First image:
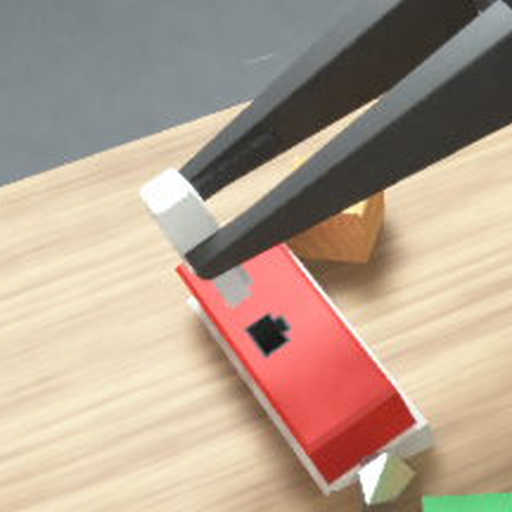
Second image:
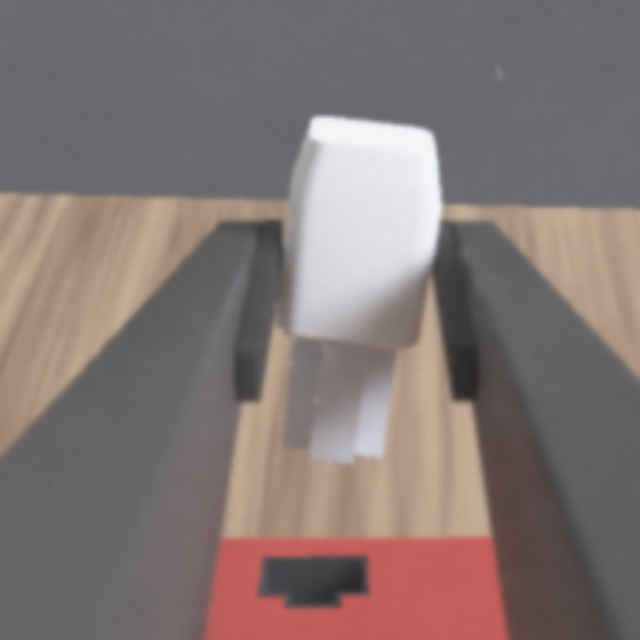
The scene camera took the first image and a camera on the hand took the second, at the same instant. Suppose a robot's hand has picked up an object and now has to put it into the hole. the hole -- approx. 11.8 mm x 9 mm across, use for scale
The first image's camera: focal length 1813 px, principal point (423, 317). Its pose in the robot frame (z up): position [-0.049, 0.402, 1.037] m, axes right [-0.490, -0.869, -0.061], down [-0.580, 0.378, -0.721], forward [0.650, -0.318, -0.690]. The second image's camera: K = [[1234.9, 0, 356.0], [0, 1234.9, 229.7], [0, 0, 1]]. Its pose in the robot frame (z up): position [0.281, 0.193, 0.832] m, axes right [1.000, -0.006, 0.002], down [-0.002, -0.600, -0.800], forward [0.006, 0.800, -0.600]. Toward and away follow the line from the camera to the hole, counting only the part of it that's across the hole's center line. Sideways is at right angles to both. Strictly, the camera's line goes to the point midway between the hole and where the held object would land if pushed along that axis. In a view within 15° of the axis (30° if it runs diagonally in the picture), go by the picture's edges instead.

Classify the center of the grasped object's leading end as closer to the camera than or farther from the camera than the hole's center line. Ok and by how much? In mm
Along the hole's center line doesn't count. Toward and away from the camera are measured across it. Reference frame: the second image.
Farther, 1 mm
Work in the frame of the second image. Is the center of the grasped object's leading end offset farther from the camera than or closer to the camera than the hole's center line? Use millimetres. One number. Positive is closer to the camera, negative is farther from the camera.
-1
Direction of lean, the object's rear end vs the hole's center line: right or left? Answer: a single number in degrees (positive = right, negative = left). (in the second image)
7
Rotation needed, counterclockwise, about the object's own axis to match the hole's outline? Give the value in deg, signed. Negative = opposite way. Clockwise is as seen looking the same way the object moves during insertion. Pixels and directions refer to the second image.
0
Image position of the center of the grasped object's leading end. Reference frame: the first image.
(233, 290)
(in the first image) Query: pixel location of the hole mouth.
(267, 334)
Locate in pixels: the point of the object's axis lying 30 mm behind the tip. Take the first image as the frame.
(178, 211)
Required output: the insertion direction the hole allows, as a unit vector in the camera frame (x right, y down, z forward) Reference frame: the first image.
[0.31, 0.58, 0.75]
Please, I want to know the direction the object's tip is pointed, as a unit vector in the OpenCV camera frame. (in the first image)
[0.38, 0.64, 0.67]
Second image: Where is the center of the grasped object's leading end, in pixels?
(331, 439)
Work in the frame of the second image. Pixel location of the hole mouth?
(314, 575)
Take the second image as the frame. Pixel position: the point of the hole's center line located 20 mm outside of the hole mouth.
(312, 429)
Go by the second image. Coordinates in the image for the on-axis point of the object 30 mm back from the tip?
(364, 197)
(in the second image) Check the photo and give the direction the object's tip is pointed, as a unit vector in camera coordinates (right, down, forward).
[-0.12, 0.94, 0.33]
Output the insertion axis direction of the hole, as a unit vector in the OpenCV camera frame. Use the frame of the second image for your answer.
[0.00, 0.94, 0.34]
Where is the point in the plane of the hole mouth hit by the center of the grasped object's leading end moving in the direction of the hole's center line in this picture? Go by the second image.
(332, 571)
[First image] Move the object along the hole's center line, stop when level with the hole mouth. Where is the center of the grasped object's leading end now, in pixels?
(260, 331)
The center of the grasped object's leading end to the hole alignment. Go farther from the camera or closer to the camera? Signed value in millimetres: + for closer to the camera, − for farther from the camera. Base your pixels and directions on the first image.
2
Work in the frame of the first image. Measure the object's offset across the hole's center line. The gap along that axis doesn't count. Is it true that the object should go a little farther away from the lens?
No
